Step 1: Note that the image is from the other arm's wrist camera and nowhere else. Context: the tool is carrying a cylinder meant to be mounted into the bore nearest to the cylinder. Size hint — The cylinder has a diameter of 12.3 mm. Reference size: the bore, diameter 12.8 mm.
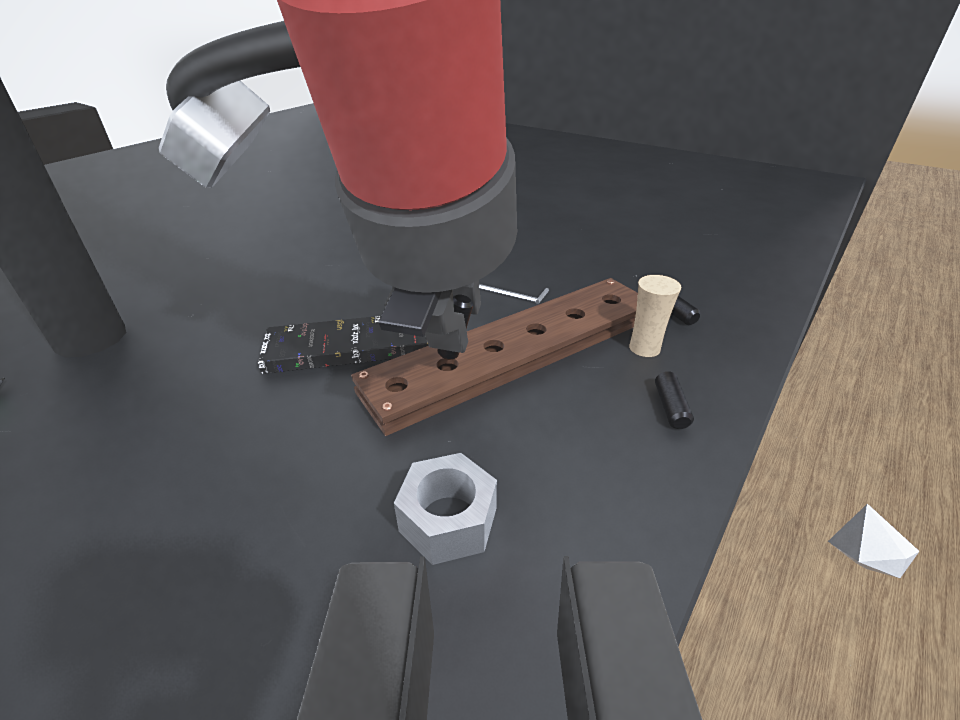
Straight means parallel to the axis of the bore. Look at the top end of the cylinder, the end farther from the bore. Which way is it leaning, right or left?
Right
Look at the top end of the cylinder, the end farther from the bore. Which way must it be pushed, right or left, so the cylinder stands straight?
Left
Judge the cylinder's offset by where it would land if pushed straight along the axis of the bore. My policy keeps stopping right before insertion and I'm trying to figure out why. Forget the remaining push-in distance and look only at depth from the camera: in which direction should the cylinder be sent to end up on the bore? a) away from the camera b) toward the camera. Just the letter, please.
a
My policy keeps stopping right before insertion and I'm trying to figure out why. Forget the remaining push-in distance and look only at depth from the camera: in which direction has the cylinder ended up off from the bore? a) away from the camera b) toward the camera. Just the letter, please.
b
